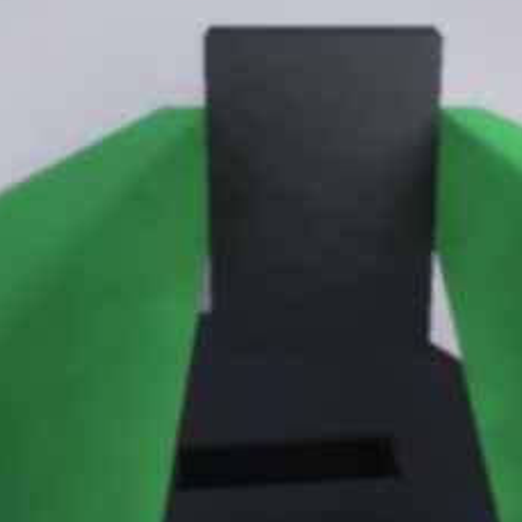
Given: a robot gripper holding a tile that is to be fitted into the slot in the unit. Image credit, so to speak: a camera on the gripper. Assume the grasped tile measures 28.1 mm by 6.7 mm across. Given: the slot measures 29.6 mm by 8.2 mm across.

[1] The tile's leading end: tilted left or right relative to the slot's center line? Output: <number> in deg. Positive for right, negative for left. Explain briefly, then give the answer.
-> Leading end at (320,338)
30 mm back along its center line: (321,123)
If it were straight, that would be at (321,123)
The difference has a component of 0.0 px right
At about 8.1 px/mm, that's 0.0 / 8.1 = 0.0 mm
Its back end leans asin(0.0 / 30) = 0° that way
=> 0

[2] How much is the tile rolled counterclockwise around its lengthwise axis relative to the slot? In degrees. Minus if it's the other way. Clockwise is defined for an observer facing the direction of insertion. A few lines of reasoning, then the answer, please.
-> Across its leading end, its midline runs from (214,338) to (426,338)
Matched to the slot, that would run from (214,344) to (424,333)
So it's rolled about 5° clockwise
=> -5

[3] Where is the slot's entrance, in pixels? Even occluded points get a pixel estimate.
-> (289,459)

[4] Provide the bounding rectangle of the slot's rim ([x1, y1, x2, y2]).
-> [178, 432, 402, 488]

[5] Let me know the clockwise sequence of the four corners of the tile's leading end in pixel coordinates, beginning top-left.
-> (217,324), (423,324), (430,353), (212,353)

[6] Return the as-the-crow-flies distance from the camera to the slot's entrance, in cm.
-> 12.5 cm

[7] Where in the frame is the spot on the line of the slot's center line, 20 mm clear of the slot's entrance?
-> (288,328)

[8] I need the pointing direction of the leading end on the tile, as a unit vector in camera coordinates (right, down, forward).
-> [0.00, 0.97, 0.25]

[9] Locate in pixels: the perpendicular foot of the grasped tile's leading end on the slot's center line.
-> (288,343)

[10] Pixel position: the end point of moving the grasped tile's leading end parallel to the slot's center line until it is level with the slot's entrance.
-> (320,452)

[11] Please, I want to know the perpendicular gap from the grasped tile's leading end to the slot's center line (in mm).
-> 4.4 mm
